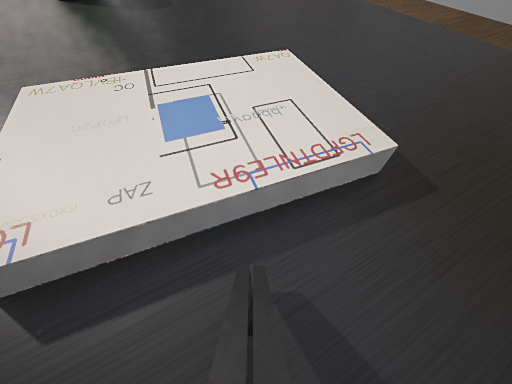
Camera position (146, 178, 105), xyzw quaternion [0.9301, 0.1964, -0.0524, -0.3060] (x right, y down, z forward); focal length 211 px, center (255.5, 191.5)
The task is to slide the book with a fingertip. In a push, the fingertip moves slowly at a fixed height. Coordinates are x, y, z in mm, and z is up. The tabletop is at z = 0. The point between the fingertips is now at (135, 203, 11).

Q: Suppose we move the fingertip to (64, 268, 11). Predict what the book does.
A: It slides along with almost no turn.

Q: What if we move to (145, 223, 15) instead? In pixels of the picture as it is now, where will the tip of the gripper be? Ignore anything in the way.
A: (289, 234)

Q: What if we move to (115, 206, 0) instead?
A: (217, 253)

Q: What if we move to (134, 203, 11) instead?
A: (249, 267)
